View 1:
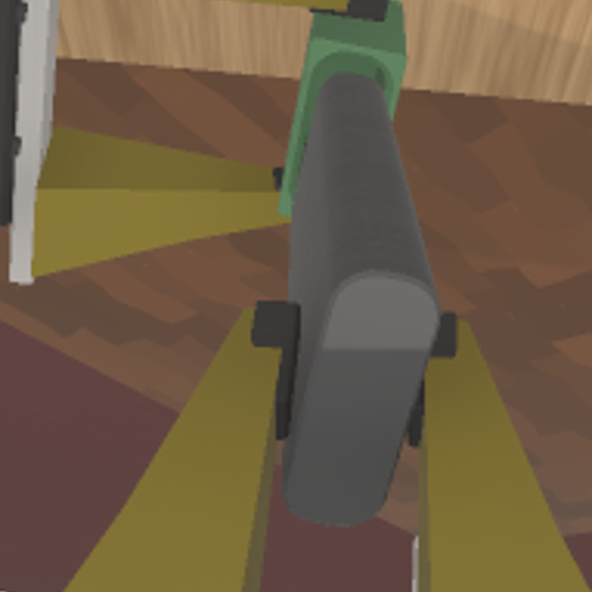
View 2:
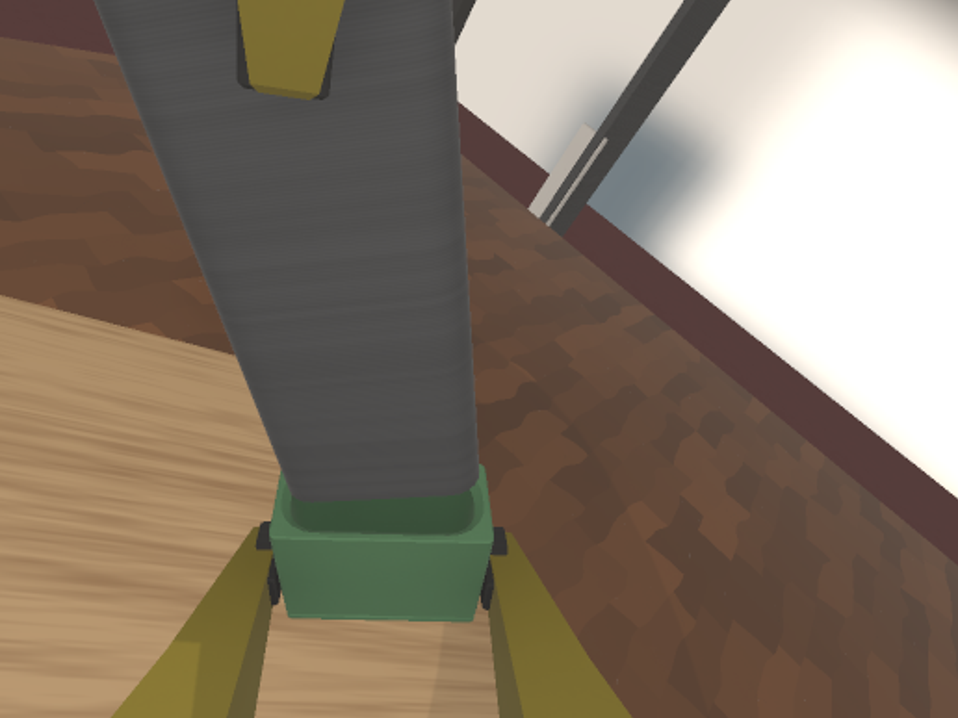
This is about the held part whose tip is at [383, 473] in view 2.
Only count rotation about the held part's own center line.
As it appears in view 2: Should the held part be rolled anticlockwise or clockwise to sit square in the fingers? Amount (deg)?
11° anticlockwise

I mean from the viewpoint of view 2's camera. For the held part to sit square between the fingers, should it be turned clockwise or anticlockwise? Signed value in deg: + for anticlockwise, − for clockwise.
+11

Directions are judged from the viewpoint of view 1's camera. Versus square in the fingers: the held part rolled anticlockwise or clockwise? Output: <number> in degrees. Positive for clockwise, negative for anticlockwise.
+11

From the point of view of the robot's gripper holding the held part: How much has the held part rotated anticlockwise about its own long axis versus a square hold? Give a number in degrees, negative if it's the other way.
-11

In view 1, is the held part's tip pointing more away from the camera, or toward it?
Away
